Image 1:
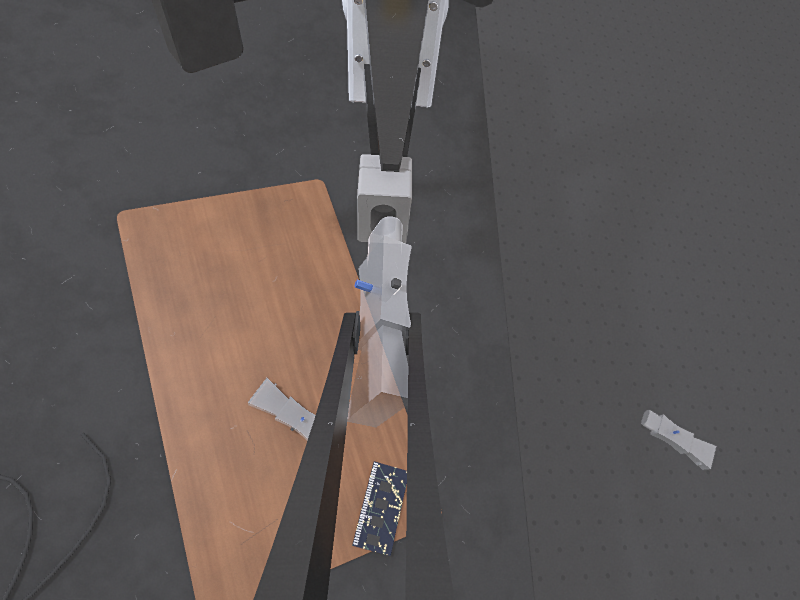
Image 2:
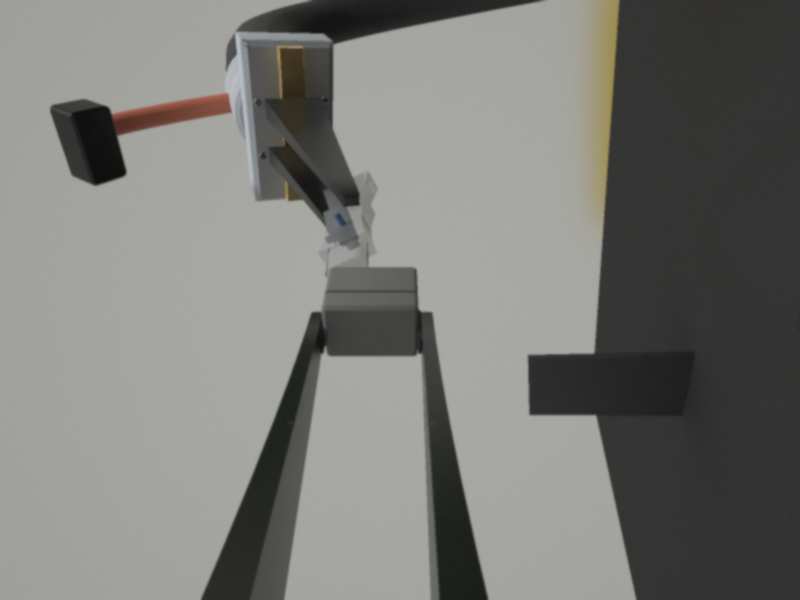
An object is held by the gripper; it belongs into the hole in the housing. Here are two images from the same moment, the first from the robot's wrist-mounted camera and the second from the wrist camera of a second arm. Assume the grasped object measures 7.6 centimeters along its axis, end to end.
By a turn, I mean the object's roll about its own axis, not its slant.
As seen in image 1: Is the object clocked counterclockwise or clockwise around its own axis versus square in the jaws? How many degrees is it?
clockwise, 29.7°
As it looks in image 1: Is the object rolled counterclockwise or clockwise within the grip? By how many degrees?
clockwise, 29.7°
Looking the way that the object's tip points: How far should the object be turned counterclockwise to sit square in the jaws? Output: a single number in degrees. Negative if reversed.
29.7
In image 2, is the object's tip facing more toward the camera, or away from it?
toward
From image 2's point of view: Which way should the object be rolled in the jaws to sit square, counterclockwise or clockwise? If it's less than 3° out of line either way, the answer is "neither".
clockwise
